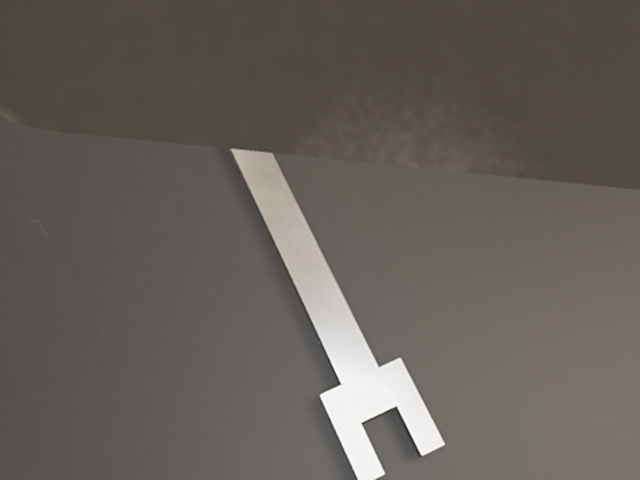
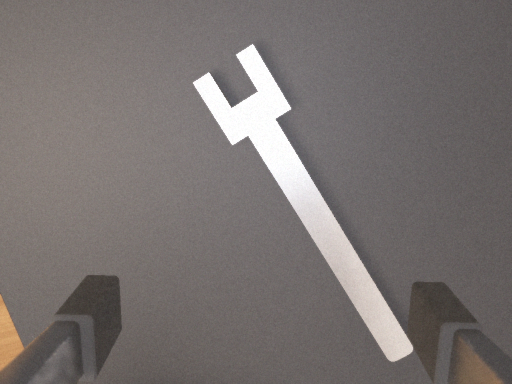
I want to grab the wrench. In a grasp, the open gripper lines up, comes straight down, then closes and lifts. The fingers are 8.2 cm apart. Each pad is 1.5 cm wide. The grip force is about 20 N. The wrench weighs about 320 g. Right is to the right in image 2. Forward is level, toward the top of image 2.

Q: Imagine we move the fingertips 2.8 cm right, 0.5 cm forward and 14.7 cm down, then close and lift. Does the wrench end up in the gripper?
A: Yes

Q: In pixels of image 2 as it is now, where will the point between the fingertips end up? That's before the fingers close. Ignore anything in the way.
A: (311, 177)

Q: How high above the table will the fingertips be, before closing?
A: 0.6 cm
